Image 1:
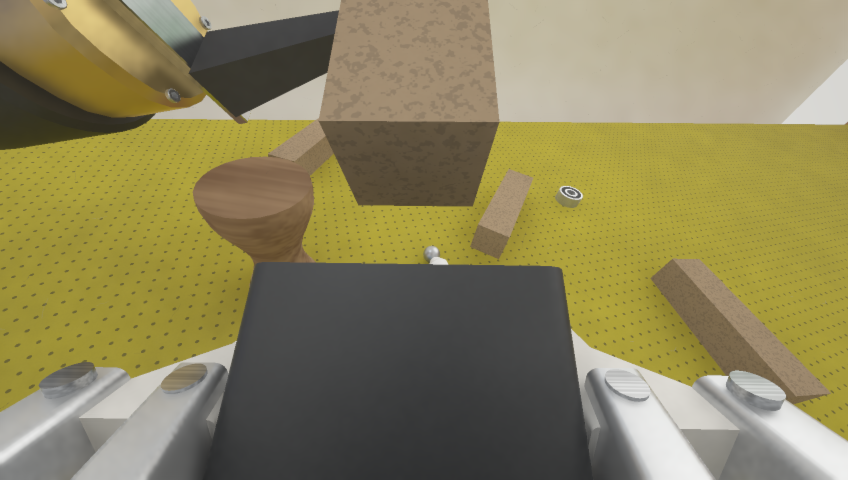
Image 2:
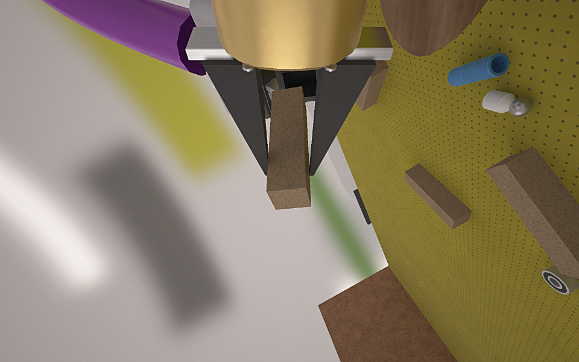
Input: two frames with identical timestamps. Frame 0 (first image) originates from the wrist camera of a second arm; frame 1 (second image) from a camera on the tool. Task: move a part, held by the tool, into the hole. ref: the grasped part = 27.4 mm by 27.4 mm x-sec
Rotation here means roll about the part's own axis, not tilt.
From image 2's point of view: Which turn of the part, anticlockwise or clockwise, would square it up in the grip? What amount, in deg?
Clockwise, 11°
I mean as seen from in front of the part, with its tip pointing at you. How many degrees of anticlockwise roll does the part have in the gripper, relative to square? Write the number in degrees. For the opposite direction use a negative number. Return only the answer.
-11
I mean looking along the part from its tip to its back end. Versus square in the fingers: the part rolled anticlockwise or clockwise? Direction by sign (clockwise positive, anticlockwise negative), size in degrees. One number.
11
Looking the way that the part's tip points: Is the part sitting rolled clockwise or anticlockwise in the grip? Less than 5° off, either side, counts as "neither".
Anticlockwise
